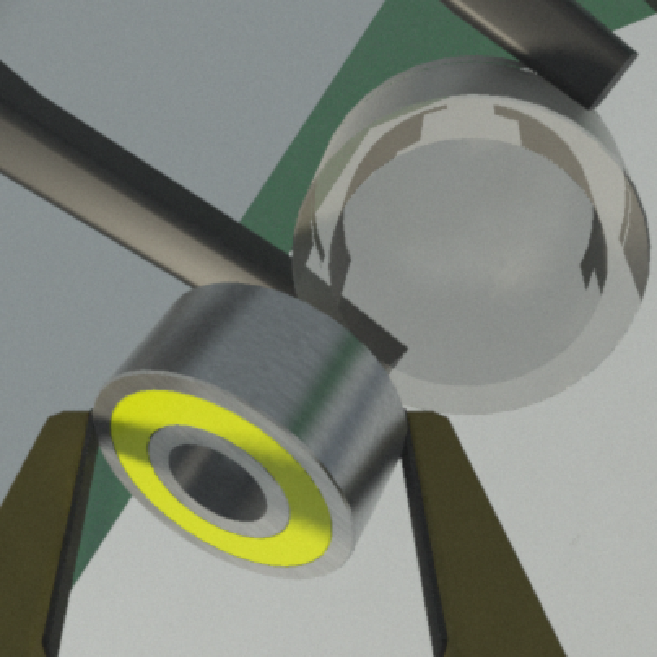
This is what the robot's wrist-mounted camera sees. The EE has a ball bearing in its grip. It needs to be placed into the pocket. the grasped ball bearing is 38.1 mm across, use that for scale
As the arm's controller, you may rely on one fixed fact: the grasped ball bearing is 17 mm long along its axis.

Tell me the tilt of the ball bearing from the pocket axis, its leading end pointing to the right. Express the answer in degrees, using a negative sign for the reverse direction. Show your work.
Leading end at x=278, y=391
10 mm back along its center line: x=244, y=442
If it were straight, that would be at x=263, y=433
The difference has a component of 19.2 px to the left
At about 7.58 px/mm, that's 19.2 / 7.58 = 2.5 mm
Its back end leans asin(2.5 / 10) = 14° that way, so its leading end points to the right
So: 14

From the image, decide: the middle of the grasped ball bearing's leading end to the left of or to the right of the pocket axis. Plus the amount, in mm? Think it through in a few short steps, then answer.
Leading end at x=278, y=391, pocket at x=463, y=271
Gap along the axis ≈ 14.2 mm
Pushed straight in, it lands at x=295, y=341
Its miss has a component of 151.4 px to the left
Scale that way ≈ 6.84 px/mm
Offset = 151.4 / 6.84 = 22.1 mm
So: Left, 22.1 mm

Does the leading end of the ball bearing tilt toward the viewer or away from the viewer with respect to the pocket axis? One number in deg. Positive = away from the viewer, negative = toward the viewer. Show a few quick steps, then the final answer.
Leading end at x=278, y=391
10 mm back along its center line: x=244, y=442
If it were straight, that would be at x=263, y=433
The difference has a component of 16.3 px away from the viewer
At about 6.07 px/mm, that's 16.3 / 6.07 = 2.7 mm
Its back end leans asin(2.7 / 10) = 16° that way, so its leading end points toward the viewer
So: -16

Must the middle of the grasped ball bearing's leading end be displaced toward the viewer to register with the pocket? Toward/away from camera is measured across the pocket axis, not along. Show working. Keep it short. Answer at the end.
Leading end at x=278, y=391, pocket at x=463, y=271
Gap along the axis ≈ 14.2 mm
Pushed straight in, it lands at x=295, y=341
Its miss has a component of 100.1 px away from the viewer
Scale that way ≈ 6.01 px/mm
Offset = 100.1 / 6.01 = 16.7 mm
So: Yes
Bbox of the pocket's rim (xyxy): [328, 138, 606, 385]
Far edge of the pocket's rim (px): x=435, y=383
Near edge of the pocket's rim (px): x=496, y=140
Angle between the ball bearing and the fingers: 28 degrees
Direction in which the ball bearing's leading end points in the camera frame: [0.45, -0.64, 0.62]
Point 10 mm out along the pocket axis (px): x=463, y=304
